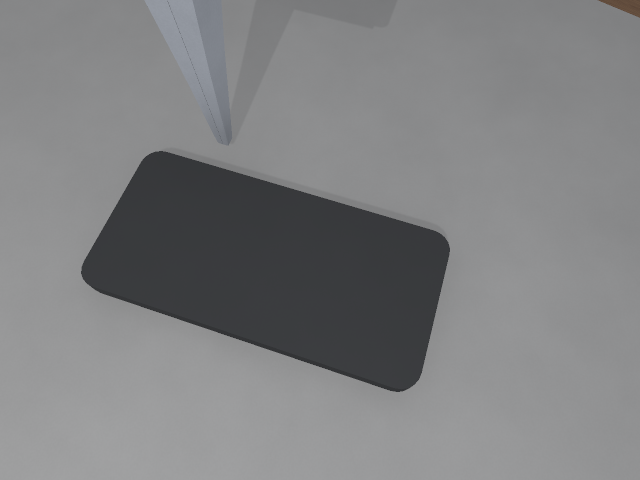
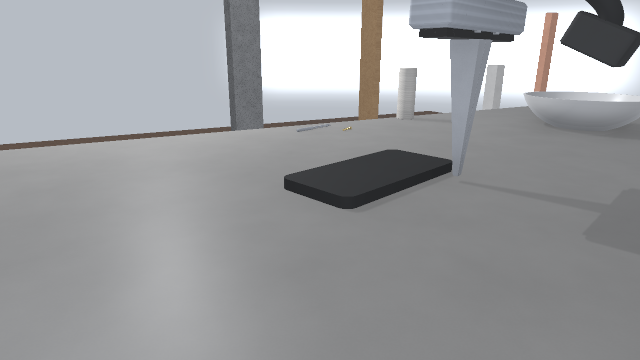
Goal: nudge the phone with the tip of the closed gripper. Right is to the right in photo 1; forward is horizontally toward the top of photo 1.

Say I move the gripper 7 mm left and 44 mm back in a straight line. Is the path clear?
No.
